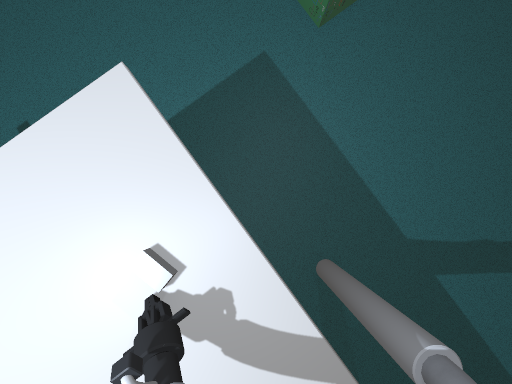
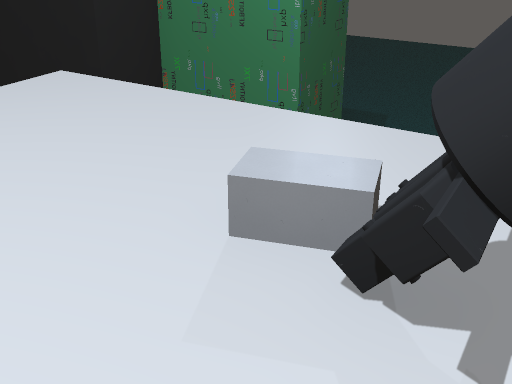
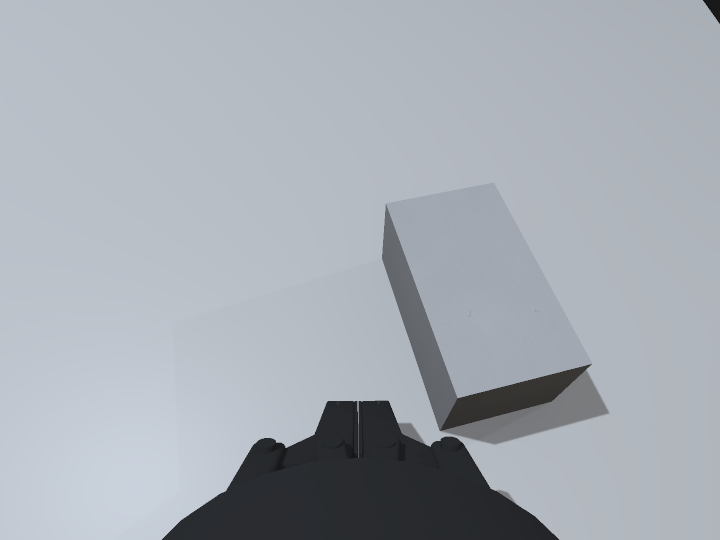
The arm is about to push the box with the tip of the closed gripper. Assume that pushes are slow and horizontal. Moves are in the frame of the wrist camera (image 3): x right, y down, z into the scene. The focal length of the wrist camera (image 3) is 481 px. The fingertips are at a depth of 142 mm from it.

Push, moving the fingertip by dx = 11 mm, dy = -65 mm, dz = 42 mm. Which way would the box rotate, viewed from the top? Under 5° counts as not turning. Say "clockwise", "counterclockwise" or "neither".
clockwise
